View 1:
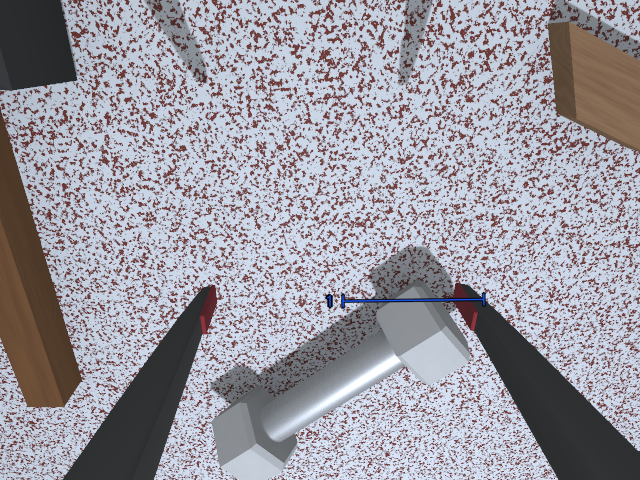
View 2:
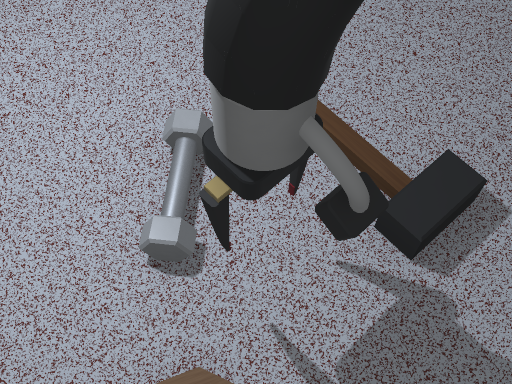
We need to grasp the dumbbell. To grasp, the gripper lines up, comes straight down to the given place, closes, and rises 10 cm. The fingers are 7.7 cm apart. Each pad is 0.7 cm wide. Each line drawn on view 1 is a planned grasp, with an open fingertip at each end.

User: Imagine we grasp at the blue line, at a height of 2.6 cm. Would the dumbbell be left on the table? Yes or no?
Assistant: Yes
